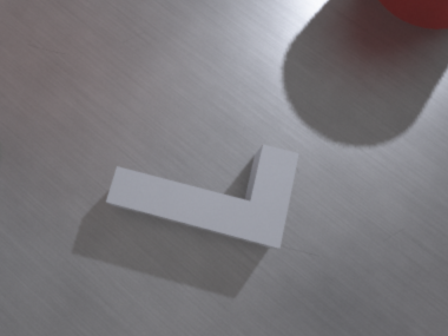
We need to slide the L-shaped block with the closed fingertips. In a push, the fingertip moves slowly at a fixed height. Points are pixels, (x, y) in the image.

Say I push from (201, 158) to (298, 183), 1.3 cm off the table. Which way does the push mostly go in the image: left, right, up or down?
right

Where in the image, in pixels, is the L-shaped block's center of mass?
(214, 201)

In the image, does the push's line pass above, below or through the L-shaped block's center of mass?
Above it

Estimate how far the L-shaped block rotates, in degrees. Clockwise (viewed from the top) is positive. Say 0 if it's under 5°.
17
